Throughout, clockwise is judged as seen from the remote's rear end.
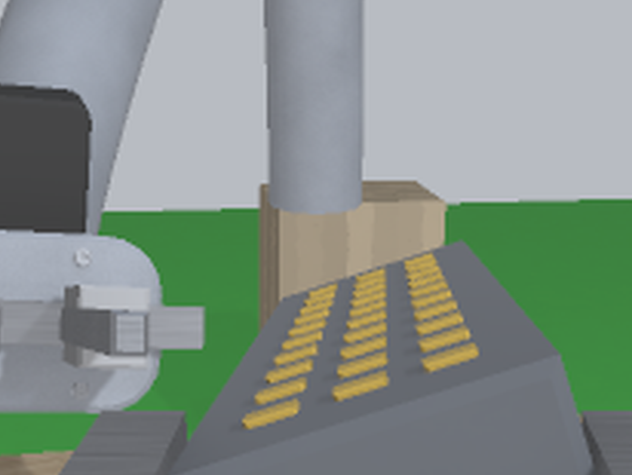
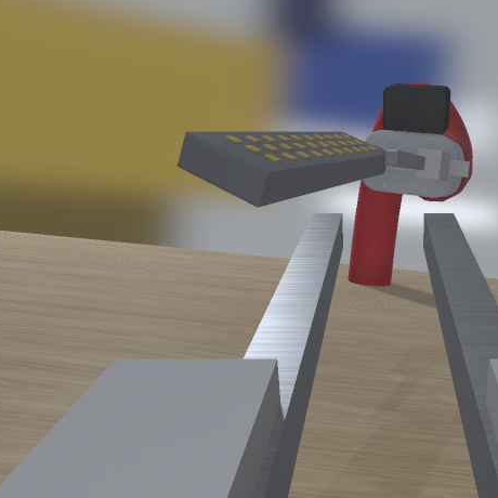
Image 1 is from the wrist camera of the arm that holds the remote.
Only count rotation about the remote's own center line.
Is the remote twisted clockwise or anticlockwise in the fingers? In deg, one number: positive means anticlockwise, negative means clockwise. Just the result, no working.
18
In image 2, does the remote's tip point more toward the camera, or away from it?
Toward
